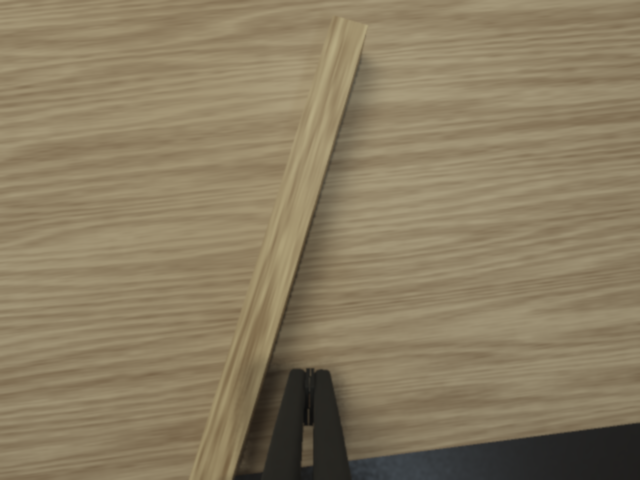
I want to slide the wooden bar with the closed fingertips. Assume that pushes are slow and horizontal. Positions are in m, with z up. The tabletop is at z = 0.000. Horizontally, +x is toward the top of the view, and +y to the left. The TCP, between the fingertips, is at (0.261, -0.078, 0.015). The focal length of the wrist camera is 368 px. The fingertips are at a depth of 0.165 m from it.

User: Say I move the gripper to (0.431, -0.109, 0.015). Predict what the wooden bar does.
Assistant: It slides along with almost no turn.
